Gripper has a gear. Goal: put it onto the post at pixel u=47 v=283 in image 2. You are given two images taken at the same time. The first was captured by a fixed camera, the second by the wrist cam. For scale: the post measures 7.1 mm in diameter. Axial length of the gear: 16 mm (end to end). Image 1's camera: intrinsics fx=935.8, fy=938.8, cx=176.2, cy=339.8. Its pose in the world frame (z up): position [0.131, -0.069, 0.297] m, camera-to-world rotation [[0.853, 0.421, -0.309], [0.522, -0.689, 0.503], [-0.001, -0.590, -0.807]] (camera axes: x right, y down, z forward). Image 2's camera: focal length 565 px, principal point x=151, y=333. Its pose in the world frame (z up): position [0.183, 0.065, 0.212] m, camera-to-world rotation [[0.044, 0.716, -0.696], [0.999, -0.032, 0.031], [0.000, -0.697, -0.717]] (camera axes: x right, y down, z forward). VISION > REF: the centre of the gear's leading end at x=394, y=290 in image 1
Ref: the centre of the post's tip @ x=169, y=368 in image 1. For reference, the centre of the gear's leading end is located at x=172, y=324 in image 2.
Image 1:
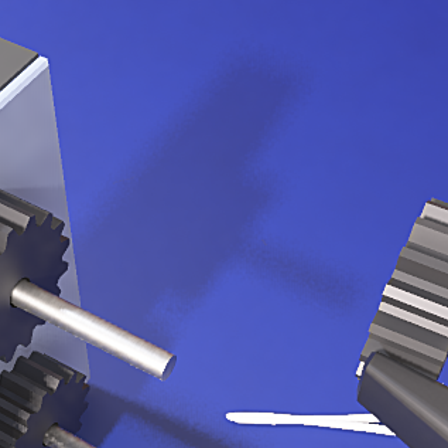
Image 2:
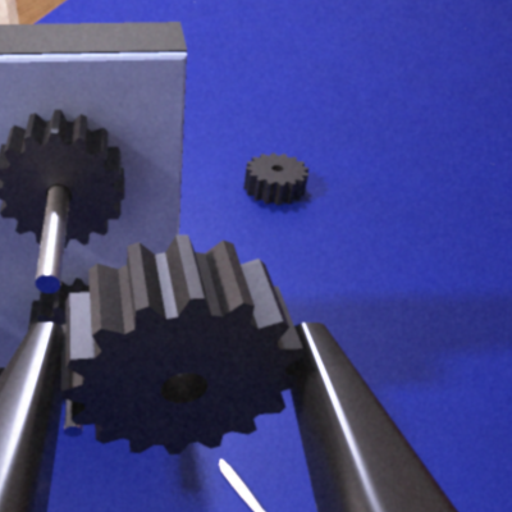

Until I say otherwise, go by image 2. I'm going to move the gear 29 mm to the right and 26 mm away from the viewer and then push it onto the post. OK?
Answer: Not yet. That move goes the wrong way. Swing the gear's tail end 4 degrees to the left, pivoting on its leading end. Shift the gear 29 mm to the left and 26 mm away from the viewer. Then push it straight on.
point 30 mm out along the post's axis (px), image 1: x=277, y=422
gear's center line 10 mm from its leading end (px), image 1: x=436, y=306
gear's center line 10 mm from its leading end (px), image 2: x=179, y=362
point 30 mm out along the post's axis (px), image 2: x=37, y=364
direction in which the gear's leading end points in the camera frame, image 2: [-0.11, -0.72, 0.69]
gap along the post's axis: 41 mm
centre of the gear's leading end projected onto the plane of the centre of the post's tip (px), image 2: x=161, y=209
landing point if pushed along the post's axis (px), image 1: x=236, y=220
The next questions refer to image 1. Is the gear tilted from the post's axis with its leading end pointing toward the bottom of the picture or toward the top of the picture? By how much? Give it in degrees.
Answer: down, 3 degrees
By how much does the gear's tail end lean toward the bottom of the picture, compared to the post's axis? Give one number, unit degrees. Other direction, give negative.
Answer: -3
